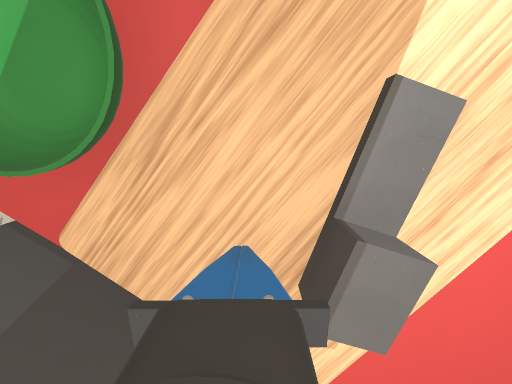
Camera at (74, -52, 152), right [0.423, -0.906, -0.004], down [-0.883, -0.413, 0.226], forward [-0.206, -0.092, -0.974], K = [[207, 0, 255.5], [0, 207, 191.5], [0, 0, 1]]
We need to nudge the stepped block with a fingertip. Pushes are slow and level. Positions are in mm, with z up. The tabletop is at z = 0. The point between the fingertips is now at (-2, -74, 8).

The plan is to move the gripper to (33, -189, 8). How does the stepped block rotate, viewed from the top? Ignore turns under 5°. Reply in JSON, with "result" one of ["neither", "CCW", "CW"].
{"result": "CCW"}

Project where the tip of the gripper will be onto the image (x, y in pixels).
(393, 269)

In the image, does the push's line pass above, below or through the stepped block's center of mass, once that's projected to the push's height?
Below it
